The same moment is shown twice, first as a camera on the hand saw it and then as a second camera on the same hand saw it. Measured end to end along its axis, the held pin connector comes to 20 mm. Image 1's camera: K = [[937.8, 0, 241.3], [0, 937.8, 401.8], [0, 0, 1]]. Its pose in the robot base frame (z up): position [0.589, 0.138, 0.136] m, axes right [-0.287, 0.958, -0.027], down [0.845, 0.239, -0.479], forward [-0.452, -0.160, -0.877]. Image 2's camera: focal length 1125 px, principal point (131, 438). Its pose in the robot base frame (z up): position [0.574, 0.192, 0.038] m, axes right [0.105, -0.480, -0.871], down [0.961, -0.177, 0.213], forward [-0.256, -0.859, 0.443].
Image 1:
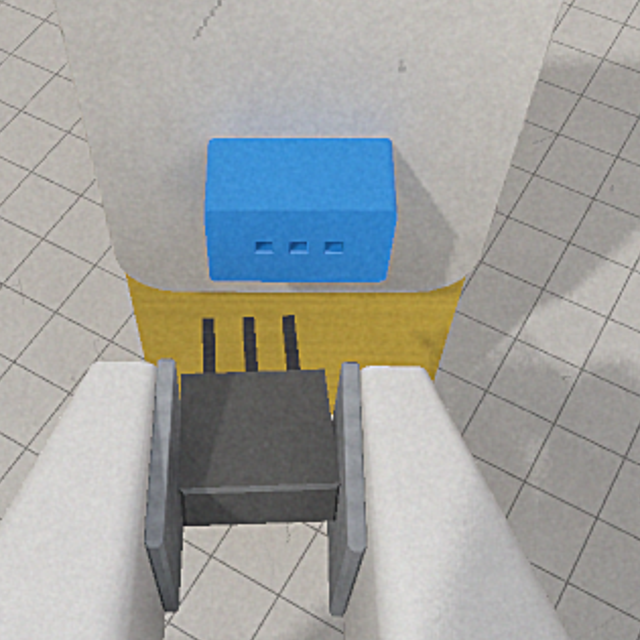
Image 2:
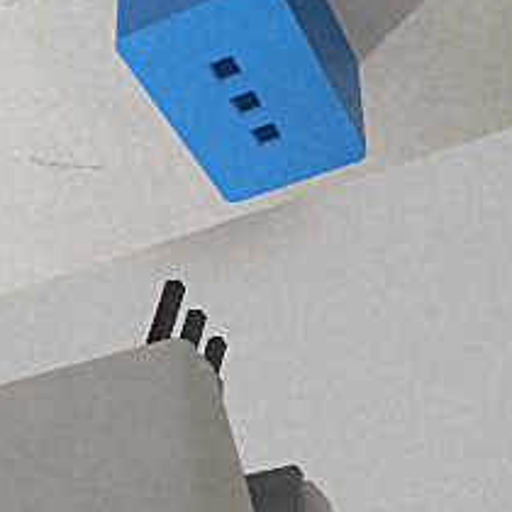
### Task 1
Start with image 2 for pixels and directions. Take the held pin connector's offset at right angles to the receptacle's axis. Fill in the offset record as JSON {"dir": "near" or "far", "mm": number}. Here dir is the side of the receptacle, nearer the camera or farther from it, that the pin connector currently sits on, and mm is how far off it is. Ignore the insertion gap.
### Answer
{"dir": "far", "mm": 7}
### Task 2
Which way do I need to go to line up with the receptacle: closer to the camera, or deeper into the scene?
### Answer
Closer to the camera.
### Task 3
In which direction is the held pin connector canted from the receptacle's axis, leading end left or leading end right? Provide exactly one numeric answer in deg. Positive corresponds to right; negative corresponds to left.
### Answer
14.9
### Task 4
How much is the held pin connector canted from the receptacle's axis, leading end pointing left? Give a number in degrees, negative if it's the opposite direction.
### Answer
-14.9
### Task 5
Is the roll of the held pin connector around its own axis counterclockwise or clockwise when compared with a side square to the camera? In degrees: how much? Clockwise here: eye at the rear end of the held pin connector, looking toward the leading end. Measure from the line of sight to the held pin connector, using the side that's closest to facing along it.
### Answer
34.6° counterclockwise
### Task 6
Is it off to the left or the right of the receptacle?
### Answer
left
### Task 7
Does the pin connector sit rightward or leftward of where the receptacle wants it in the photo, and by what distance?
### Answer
Leftward, 4 mm
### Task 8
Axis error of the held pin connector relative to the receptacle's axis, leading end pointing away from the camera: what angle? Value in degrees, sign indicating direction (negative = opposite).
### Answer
-2.6
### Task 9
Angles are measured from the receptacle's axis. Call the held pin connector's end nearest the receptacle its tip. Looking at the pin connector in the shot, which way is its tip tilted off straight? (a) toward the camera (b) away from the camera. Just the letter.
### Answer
a
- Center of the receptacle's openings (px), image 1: (298, 248)
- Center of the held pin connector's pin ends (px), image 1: (248, 321)
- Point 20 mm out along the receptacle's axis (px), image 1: (300, 425)
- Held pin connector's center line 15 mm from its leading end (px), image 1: (256, 451)
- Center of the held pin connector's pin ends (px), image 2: (197, 313)
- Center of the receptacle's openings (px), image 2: (247, 103)
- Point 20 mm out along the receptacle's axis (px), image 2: (254, 343)
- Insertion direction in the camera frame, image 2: [0.03, -0.88, 0.47]
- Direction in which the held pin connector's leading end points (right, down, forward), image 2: [0.28, -0.87, 0.40]
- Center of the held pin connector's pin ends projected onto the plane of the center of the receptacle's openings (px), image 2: (197, 172)
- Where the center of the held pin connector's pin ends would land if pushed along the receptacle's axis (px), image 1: (251, 206)
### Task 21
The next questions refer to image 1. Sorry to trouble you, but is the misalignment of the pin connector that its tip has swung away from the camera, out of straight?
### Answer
Yes
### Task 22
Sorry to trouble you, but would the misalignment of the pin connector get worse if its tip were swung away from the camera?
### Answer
Yes
